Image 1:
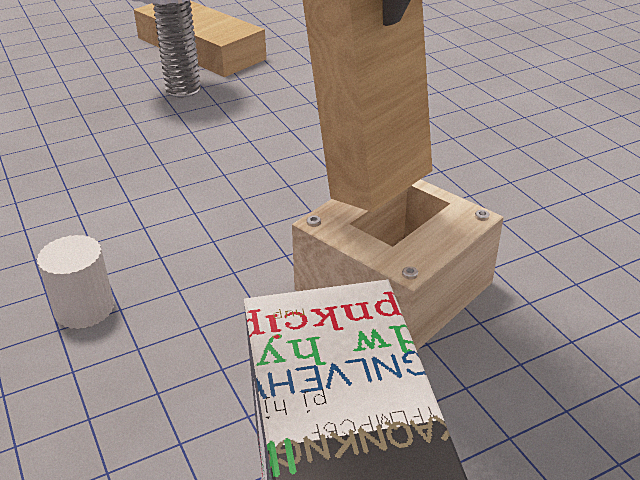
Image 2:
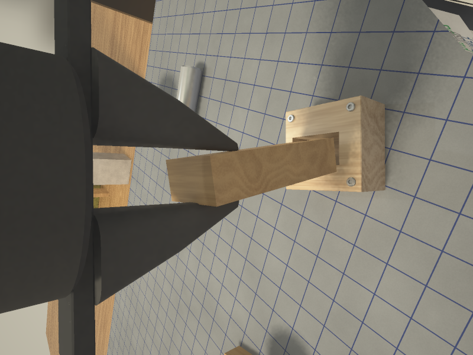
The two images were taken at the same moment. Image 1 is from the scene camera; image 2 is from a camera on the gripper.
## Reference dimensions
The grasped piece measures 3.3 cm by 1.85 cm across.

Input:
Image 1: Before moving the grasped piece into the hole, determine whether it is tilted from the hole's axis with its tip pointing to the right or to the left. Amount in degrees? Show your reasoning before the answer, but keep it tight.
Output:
Tip at [382, 184]
50 mm back along its center line: [368, 41]
If it were straight, that would be at [388, 46]
The difference has a component of 21.4 px to the left
At about 3.27 px/mm, that's 21.4 / 3.27 = 6.5 mm
Its tail end leans asin(6.5 / 50) = 7° that way, so its tip points to the right
Final answer: 7° right

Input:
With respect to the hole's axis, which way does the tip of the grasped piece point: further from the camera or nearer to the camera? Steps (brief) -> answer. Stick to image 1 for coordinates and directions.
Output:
If it were straight, the grasped piece would be seen about 57° from end-on
It's seen about 62° from end-on
Its tail end leans 62 - 57 = 5° further from the camera, so its tip points nearer to the camera
Final answer: Nearer

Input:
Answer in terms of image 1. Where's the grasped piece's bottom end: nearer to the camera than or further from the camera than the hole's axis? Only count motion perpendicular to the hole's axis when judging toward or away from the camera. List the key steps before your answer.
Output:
Image 1: tip at [382, 184], hole at [400, 213]
Image 2: tip at [309, 156], hole at [314, 150]
Let g be the gap along the axis, d the offset away from image 1's camera, and s the offset to the right in image 1
s ≈ -7.0 mm
In image 1 it looks 9.6 mm out along the axis: 0.81 g + 0.58 d + 0.01 s = 9.6
In image 2 it looks 3.7 mm across the axis (down is positive): 0.71 d - 0.7 s = 3.7
Solving: g = 13.1 mm, d = -1.7 mm
Final answer: Nearer
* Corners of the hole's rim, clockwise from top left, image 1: [348, 224], [407, 183], [450, 203], [392, 246]
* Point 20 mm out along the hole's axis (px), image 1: [403, 165]
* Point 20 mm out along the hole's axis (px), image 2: [294, 148]
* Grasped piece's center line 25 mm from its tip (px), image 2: [281, 162]
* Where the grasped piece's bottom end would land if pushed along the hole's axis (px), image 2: [322, 157]
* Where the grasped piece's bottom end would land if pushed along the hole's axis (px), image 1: [380, 215]

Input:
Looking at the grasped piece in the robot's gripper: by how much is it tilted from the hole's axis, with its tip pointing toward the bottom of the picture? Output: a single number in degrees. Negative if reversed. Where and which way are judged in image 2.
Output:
-9

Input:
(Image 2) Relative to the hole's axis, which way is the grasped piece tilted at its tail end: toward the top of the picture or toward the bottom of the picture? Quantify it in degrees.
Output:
9° down
